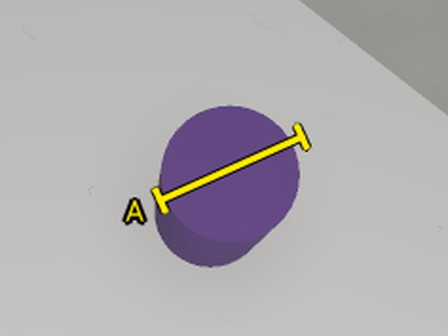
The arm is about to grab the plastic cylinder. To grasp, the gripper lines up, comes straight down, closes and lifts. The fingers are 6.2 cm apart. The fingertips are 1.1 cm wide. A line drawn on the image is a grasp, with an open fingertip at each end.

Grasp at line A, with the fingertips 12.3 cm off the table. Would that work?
No
